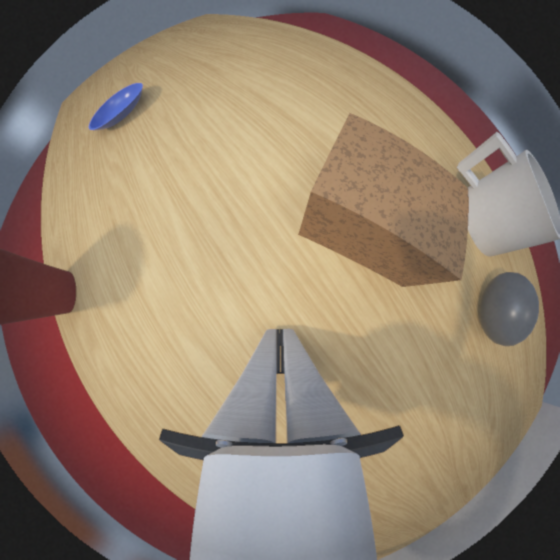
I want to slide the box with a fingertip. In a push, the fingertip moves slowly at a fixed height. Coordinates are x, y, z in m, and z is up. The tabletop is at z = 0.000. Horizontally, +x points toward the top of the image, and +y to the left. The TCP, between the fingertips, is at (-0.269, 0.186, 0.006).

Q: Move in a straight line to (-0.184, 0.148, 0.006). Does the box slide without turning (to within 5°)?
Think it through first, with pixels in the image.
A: The push goes from (279, 330) to (333, 204).
In the image, it goes mostly up.
The center of mass is at (386, 208). Projected to the push's height, it's at (370, 221).
The push's line passes left of the center of mass.
Pushing up, left of the center of mass, turns it clockwise.
Answer: No.
